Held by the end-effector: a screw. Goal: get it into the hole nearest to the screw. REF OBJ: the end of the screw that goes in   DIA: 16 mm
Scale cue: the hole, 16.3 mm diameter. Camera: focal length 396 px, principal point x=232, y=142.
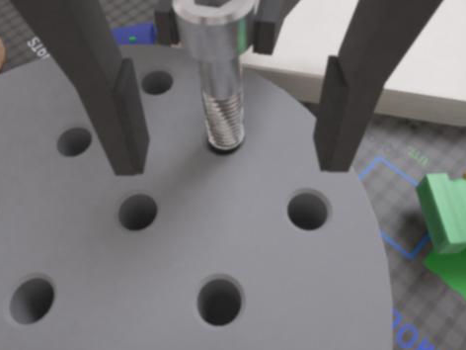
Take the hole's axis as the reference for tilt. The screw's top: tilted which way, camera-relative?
Away from the camera.
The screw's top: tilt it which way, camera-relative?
Toward the camera.
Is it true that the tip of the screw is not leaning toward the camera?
No
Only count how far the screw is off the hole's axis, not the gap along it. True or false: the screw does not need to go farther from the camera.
False
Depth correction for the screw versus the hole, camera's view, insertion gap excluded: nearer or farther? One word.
farther
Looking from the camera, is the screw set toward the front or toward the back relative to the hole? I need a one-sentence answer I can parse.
It is set toward the front.
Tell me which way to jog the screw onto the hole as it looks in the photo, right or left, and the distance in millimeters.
Left, 1 millimeter
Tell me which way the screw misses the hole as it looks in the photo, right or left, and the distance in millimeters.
Right, 1 millimeter
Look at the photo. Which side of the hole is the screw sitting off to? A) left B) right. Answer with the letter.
B
